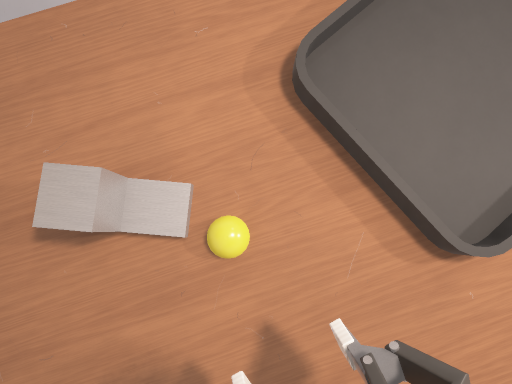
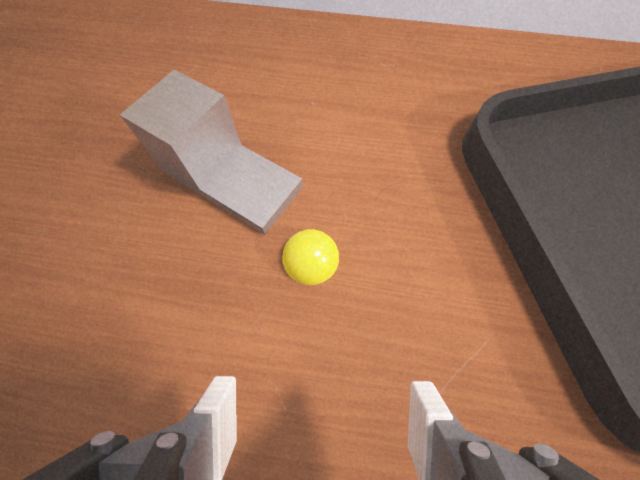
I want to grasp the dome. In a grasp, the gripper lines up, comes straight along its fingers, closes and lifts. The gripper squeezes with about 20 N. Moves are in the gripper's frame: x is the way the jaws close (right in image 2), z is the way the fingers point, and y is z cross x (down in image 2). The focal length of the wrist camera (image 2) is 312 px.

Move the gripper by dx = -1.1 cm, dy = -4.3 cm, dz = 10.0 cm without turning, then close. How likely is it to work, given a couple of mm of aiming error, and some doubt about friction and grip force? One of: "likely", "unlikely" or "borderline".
borderline
